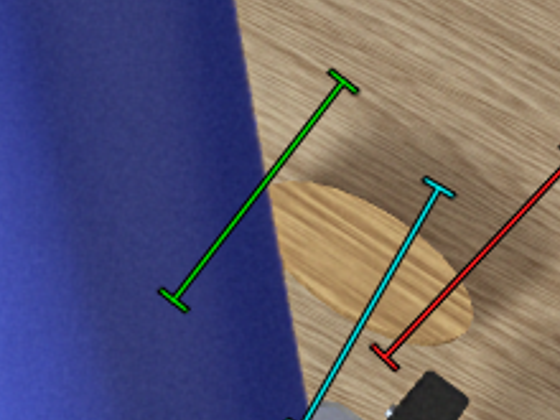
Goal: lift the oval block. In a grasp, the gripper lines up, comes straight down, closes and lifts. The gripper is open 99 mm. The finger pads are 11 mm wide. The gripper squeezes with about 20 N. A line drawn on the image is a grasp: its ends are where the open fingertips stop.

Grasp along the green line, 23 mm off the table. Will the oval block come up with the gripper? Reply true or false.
false
